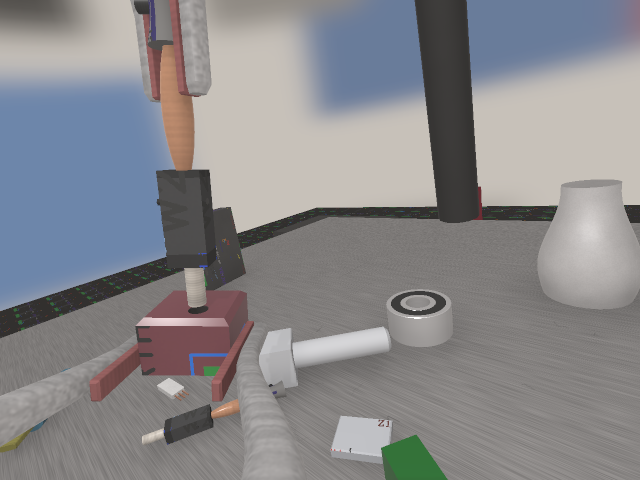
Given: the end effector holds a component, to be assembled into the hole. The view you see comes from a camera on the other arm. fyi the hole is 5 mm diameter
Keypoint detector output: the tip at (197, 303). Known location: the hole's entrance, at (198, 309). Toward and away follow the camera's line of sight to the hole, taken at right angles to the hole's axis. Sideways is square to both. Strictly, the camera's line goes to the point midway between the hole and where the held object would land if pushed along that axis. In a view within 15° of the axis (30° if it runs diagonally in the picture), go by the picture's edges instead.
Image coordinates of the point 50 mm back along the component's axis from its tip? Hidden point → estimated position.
(177, 107)

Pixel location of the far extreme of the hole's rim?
(198, 305)

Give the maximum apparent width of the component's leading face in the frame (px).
19 px

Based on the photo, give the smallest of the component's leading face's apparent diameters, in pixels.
7 px

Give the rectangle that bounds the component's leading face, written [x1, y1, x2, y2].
[188, 300, 206, 307]

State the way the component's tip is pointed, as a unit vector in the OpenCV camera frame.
[0.00, 0.97, 0.24]

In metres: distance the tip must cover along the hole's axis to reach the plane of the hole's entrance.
0.0017 m

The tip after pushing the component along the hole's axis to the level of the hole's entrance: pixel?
(198, 309)

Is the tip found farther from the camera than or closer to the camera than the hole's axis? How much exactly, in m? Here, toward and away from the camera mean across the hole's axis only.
Farther, 0.0001 m
